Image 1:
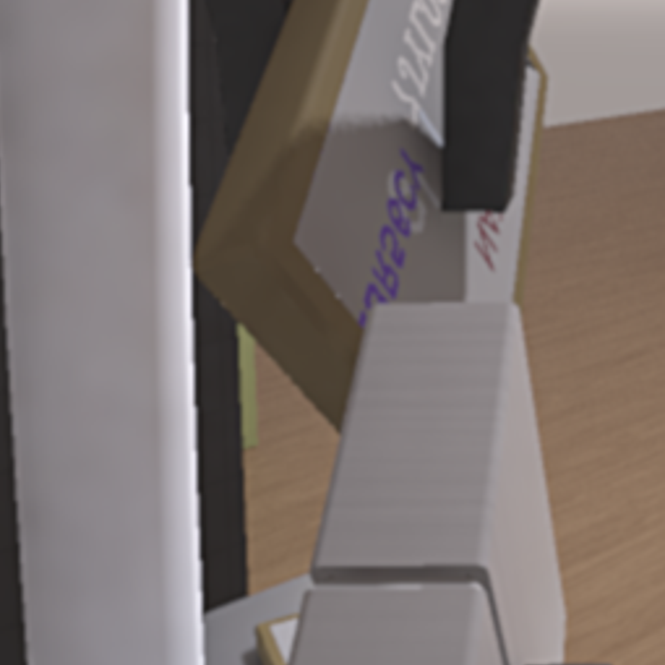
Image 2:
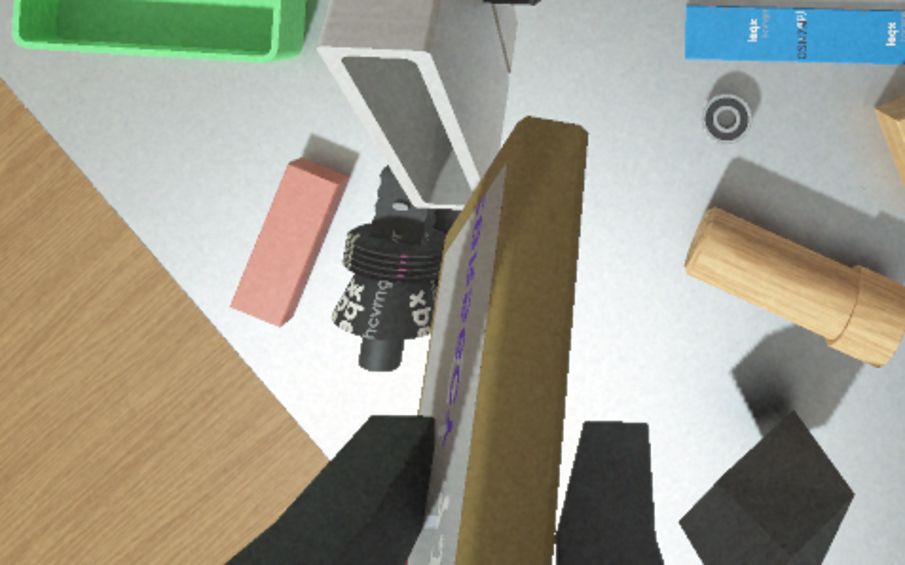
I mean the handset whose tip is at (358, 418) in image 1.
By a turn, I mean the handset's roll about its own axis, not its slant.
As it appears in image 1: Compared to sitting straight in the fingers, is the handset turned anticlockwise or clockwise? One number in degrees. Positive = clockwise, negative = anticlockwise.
-22
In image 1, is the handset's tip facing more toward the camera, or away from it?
toward
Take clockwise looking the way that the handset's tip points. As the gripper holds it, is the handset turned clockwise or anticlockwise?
clockwise
